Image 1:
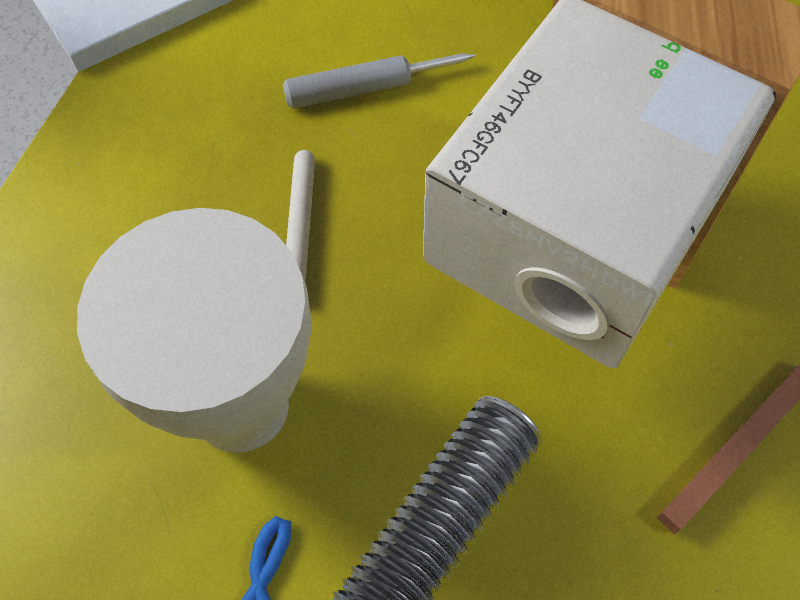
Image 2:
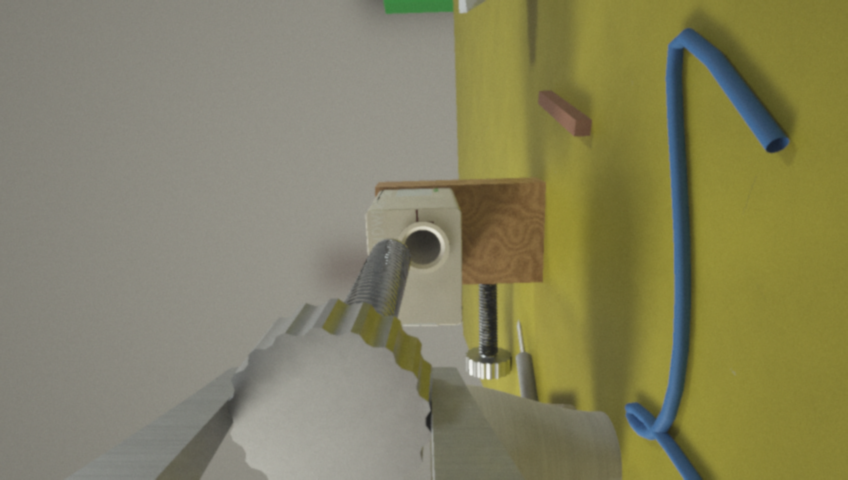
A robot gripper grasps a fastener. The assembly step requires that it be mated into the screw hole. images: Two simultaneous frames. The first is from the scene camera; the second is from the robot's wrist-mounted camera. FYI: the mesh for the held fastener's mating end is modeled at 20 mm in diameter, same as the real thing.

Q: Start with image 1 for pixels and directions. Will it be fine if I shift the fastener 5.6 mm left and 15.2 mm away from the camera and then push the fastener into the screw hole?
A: Not yet. Tilt the fastener's rear end 3 deg right and 3 deg away from the camera, pivoting on its tip. Then make that move, and slide it straight in.
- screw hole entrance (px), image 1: [559, 306]
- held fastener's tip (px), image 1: [510, 420]
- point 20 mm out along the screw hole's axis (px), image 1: [524, 359]
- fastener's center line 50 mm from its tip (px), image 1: [392, 584]
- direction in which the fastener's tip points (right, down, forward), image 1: [0.59, -0.69, 0.41]
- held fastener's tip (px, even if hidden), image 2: [390, 257]
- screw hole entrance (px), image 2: [422, 248]
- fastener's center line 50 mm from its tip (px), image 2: [374, 301]
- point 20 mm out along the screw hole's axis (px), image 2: [422, 258]
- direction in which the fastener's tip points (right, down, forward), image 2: [0.06, -0.29, 0.96]
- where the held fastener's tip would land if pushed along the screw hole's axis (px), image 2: [396, 236]
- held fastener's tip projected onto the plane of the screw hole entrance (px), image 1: [591, 295]

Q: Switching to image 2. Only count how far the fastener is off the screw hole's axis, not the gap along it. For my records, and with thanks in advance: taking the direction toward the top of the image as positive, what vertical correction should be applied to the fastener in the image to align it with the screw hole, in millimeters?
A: -6.7 mm

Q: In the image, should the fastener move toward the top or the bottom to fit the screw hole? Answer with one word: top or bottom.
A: bottom
